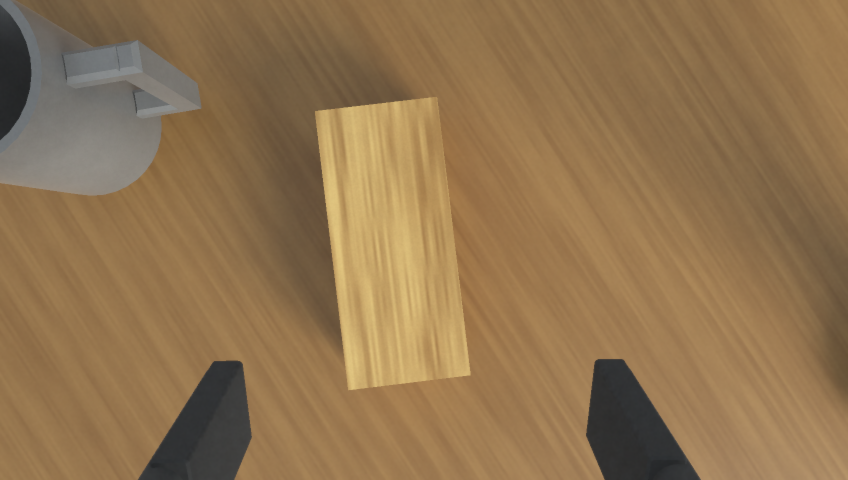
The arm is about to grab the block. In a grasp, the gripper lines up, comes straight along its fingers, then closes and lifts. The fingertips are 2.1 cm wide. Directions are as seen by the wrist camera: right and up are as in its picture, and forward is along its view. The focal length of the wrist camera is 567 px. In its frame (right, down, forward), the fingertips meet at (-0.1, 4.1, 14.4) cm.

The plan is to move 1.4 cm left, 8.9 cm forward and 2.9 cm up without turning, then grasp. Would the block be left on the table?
Yes.

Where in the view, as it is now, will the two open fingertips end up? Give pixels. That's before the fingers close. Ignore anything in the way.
(281, 269) and (492, 268)
